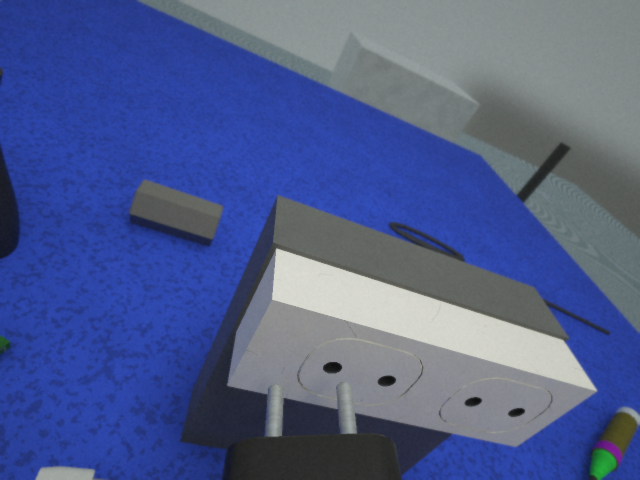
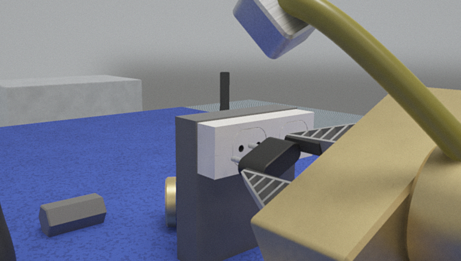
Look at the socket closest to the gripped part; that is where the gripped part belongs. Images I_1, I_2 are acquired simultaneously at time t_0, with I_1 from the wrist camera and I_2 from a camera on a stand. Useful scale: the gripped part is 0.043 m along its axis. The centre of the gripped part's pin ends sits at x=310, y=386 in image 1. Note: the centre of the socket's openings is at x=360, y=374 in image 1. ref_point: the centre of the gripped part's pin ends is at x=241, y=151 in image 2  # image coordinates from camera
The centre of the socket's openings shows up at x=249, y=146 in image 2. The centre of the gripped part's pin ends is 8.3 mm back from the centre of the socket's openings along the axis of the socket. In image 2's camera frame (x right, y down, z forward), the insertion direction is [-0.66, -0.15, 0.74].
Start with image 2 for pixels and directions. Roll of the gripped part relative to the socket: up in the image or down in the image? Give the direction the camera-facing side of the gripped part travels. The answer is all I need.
down
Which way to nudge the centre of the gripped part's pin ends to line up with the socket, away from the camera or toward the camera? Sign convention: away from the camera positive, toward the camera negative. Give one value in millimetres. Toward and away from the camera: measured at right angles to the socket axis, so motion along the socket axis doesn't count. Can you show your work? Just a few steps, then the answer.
Image 2: tip at x=241, y=151, socket at x=249, y=146
Image 1: tip at x=310, y=386, socket at x=360, y=374
Let g be the gap along the axis, d the offset away from image 2's camera, and s the offset downward in image 2
s ≈ 5.5 mm
In image 2 it looks -5.6 mm out along the axis: 0.71 g + 0.7 d - 0.01 s = -5.6
In image 1 it looks -14.4 mm across the axis (right is positive): 0.62 d - 0.79 s = -14.4
Solving: g = 8.2 mm, d = -16.2 mm
So: 16.2
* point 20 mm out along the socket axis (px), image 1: x=369, y=439
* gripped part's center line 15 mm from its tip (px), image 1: x=311, y=440
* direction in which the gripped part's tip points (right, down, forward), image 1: [-0.04, -0.60, 0.80]
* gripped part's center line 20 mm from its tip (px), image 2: x=259, y=156
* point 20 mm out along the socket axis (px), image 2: x=267, y=151
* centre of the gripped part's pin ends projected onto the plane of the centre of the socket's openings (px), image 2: x=233, y=149
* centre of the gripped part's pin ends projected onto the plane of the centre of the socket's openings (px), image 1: x=309, y=361
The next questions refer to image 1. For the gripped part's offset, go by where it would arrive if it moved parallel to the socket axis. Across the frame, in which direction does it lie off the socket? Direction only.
left
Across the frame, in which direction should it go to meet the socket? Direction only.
right
